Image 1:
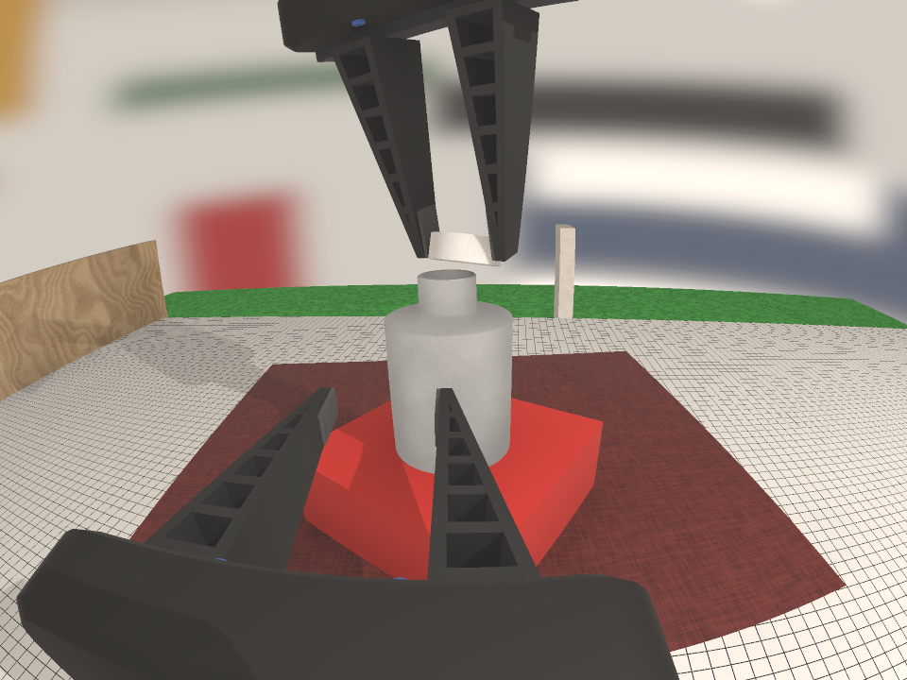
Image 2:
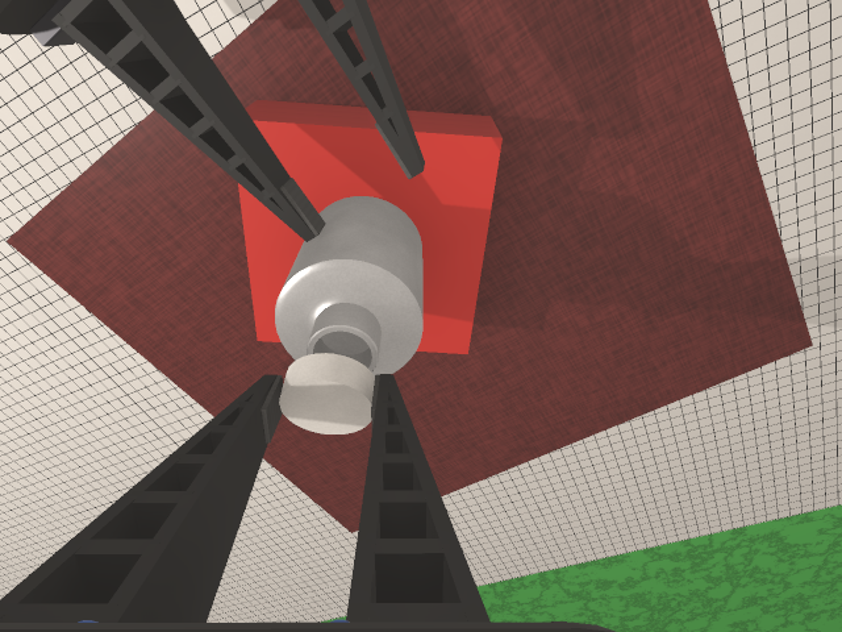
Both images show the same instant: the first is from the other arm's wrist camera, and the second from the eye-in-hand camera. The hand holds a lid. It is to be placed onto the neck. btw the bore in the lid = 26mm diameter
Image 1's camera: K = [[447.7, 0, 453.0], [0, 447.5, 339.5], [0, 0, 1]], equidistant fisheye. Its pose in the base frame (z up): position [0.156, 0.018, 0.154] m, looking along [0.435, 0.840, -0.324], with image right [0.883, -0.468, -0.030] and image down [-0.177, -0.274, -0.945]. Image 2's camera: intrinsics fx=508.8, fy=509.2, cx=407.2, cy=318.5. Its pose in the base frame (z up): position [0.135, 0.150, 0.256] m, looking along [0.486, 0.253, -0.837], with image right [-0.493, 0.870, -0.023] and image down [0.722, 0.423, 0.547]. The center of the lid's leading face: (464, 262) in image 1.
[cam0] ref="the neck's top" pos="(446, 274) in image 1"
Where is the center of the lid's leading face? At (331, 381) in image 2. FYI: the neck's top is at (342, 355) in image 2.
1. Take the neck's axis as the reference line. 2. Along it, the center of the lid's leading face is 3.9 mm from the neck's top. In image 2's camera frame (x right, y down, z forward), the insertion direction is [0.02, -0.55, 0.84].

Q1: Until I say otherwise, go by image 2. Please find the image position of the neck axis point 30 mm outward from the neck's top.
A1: (328, 419)
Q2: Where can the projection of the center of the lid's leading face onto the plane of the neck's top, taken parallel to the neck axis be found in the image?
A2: (333, 374)
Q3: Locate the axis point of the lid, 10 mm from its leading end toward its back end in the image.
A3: (327, 406)
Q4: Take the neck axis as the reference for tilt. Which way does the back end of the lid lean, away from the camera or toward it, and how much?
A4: Away from the camera, 12 degrees.
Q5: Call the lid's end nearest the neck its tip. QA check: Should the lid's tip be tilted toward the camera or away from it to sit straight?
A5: The tip should be tilted 12° away from the camera.
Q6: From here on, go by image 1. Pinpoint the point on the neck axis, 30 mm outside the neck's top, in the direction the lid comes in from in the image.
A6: (444, 201)
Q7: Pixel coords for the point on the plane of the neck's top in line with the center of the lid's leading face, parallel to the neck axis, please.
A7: (464, 271)
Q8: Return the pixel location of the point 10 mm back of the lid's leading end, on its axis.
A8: (467, 239)
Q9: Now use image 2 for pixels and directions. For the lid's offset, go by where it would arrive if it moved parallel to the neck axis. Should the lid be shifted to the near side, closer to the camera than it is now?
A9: Yes
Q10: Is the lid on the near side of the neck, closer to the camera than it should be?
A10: No
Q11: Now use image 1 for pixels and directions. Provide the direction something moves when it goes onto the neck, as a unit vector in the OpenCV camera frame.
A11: [0.03, 0.95, 0.32]
